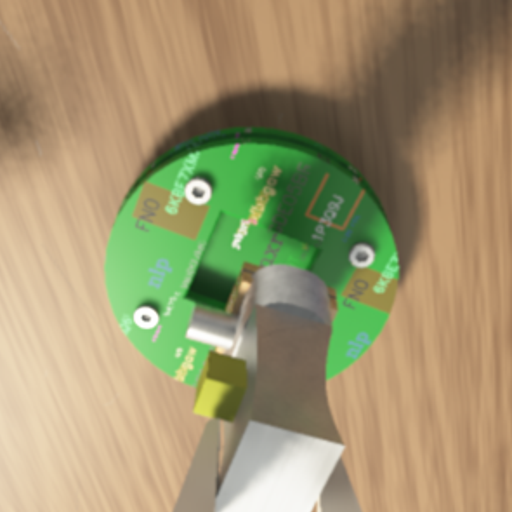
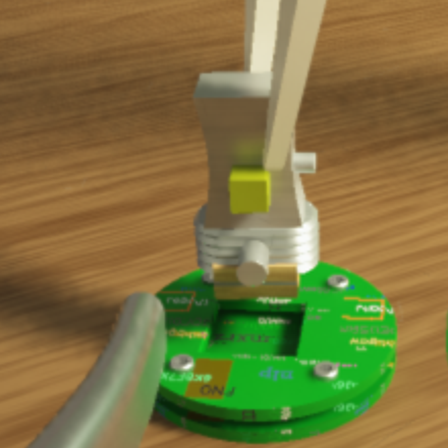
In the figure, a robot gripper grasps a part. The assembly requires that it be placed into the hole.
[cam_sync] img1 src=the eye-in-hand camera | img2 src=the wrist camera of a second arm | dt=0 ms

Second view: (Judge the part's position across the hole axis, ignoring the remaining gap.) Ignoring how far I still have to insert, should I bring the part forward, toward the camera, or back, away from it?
I should bring it forward.

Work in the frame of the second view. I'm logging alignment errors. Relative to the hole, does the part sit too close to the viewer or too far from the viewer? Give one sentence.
It sits too far from the viewer.

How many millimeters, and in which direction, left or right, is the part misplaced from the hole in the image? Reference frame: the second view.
2 mm, right

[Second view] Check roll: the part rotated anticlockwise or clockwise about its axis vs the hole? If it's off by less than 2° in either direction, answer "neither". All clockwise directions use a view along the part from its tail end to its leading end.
anticlockwise

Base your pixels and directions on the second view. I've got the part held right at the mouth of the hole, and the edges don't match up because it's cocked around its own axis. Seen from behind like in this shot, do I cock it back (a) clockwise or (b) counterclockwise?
a

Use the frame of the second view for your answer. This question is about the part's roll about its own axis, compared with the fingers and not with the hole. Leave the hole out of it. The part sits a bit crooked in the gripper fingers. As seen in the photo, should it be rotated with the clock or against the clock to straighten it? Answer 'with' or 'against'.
against
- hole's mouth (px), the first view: (251, 274)
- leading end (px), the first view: (274, 311)
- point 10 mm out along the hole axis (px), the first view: (250, 297)
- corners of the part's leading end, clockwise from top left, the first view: (245, 261), (332, 288), (300, 358), (218, 334)
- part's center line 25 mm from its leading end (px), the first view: (273, 380)
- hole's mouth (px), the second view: (254, 325)
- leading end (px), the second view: (259, 277)
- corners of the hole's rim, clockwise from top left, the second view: (218, 298), (305, 302), (295, 355), (200, 351)
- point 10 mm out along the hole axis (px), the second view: (253, 293)
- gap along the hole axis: 11 mm
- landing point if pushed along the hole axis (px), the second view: (261, 312)
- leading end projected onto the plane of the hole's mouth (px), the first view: (274, 285)

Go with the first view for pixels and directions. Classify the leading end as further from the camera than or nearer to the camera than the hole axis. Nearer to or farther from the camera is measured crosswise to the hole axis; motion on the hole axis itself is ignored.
further

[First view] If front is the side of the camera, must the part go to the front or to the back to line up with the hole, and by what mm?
To the front, 3 mm.
